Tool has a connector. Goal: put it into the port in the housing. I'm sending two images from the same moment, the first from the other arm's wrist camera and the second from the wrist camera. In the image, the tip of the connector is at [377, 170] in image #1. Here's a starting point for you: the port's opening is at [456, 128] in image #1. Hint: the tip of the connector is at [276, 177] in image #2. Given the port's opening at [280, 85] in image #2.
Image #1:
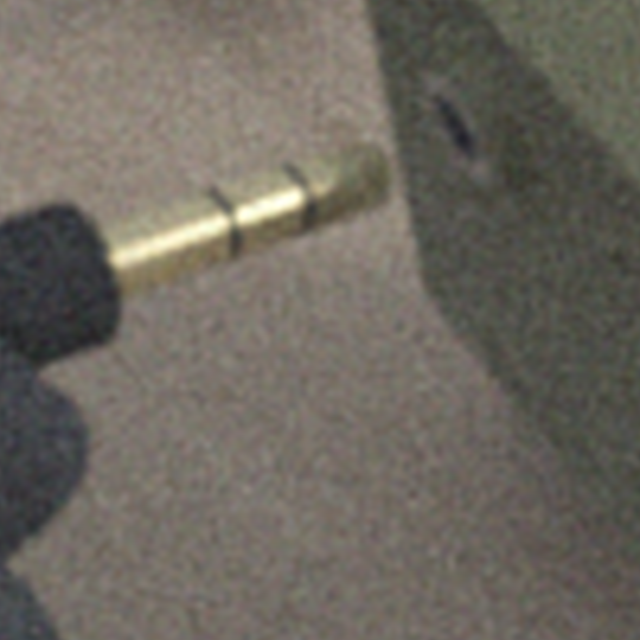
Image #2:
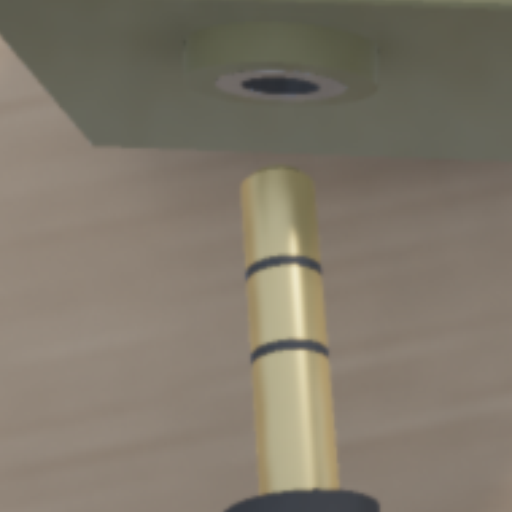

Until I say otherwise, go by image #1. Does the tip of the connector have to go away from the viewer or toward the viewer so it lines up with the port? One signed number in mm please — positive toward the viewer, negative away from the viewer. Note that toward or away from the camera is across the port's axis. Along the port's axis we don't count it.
0.1

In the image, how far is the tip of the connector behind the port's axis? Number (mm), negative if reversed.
0.1

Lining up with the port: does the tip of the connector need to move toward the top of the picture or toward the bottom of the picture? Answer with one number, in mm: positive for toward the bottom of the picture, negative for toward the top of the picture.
-0.1

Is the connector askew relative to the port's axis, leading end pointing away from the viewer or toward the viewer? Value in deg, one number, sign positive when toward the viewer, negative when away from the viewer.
-19.5

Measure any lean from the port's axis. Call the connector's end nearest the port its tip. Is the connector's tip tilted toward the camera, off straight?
No.
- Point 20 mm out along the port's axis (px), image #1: [256, 233]
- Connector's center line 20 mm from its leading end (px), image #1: [184, 237]
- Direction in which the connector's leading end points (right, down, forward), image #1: [0.72, -0.24, 0.65]
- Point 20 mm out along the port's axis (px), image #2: [271, 316]
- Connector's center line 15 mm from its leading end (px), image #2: [288, 337]
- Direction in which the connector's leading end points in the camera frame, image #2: [-0.08, -0.91, 0.40]
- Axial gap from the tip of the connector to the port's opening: 8.0 mm
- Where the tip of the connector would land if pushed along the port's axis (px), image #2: [280, 86]
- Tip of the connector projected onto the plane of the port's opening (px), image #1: [456, 129]
